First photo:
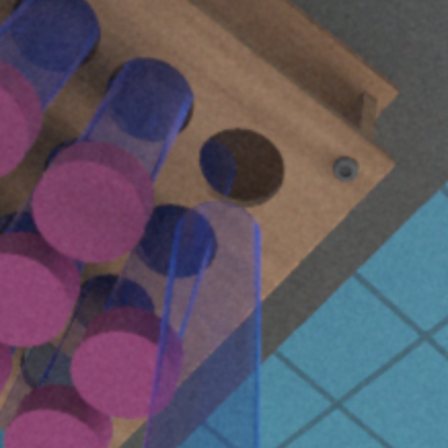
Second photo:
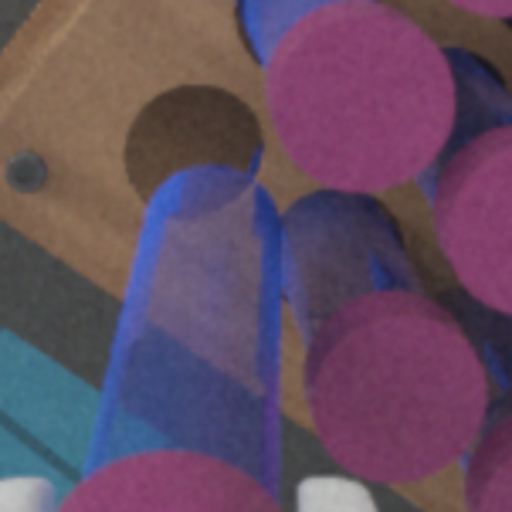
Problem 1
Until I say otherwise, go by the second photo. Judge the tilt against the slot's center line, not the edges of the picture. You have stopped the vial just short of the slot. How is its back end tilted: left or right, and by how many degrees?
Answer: Left, 7°
